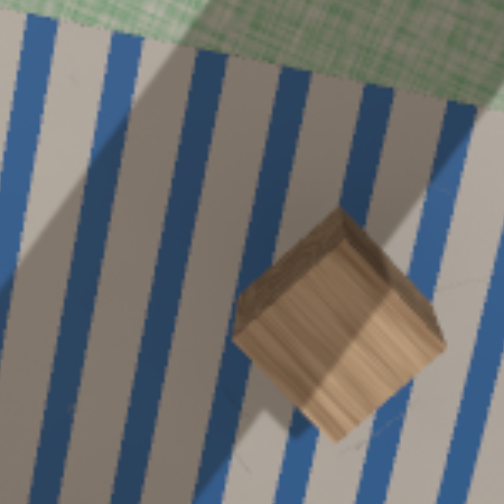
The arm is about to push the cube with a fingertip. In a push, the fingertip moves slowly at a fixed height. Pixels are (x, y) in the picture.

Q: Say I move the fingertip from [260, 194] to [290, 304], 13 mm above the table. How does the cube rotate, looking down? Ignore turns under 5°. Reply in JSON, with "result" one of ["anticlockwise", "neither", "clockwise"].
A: {"result": "anticlockwise"}
